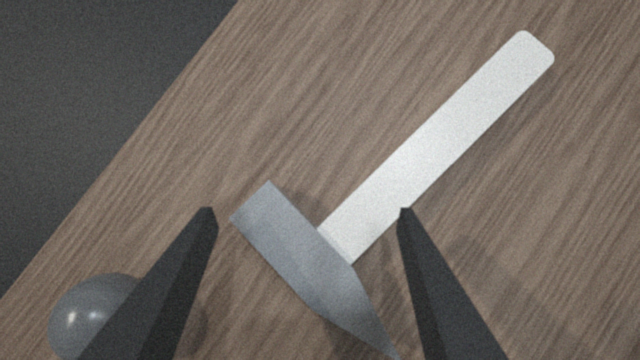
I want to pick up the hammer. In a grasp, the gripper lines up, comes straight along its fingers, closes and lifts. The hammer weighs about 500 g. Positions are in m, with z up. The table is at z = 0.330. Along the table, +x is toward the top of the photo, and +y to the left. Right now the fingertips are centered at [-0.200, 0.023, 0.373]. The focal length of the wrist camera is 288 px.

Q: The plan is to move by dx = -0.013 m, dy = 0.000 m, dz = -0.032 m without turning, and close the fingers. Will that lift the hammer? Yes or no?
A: Yes
